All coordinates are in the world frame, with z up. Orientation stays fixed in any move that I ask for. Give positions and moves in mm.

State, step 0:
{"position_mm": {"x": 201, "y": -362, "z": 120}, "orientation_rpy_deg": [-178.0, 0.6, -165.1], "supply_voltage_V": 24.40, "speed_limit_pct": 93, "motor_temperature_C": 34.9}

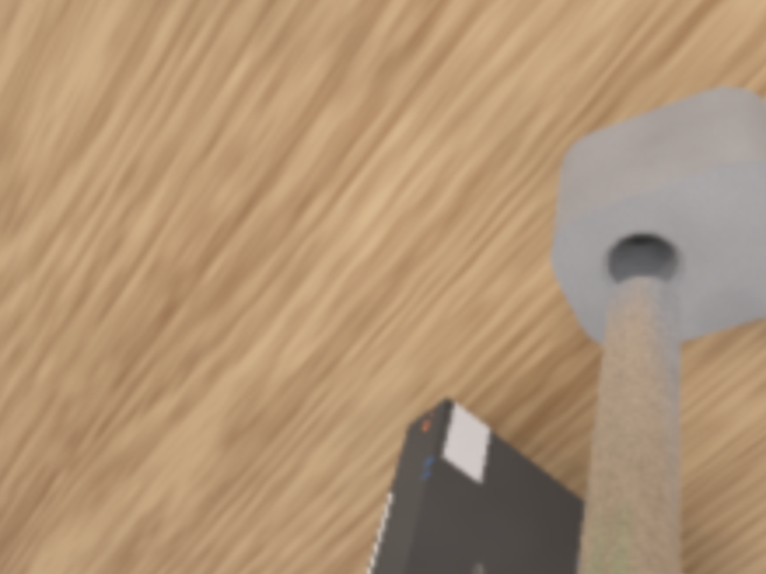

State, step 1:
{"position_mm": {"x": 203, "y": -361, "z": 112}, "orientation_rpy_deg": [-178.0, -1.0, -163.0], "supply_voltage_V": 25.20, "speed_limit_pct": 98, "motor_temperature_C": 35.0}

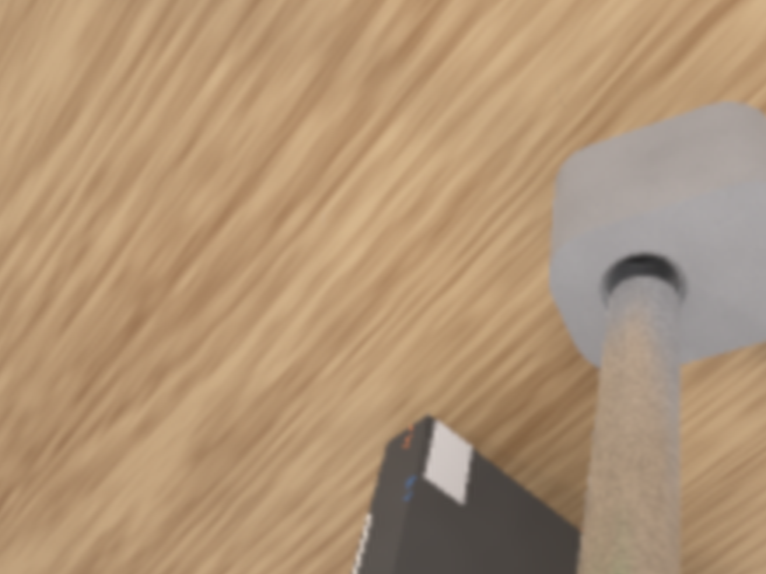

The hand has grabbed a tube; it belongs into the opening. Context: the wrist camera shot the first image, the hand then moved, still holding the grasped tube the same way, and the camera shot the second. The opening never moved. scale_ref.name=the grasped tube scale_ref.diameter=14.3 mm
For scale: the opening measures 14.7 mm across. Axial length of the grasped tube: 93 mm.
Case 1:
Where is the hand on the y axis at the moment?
-361

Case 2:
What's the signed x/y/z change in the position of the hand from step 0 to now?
{"x": 2, "y": 1, "z": -8}
